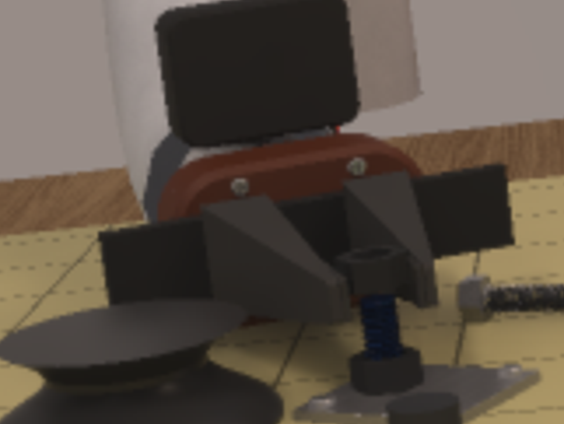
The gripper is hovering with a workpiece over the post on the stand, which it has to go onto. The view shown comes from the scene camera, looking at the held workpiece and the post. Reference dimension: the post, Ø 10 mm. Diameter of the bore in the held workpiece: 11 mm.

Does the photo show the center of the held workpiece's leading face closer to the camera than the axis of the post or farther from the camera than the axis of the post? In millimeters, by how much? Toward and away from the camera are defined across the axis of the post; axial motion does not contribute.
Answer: Hard to tell from this view: probably between 14.0 mm closer and 3.0 mm farther. I'd look again from closer, or from another side.

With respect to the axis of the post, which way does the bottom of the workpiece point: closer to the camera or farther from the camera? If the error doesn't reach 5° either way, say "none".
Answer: none

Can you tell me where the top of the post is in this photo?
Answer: (376,298)

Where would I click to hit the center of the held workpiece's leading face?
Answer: (375,286)

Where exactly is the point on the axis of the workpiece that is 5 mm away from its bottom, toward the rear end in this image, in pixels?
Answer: (372,267)

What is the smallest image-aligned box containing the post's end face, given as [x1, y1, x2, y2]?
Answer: [358, 293, 395, 303]

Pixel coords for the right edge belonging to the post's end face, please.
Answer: (395,296)

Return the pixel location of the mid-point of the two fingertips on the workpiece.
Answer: (383,294)

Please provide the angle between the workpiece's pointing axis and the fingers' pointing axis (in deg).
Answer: 90

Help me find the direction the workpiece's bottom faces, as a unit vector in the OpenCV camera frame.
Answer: [0.14, 0.97, 0.17]

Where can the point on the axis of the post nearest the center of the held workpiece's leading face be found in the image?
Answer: (375,286)

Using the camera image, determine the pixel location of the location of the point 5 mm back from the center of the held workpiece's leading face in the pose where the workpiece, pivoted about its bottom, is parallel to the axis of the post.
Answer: (372,267)

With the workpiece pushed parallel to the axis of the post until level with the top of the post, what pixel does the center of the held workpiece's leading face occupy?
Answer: (376,298)
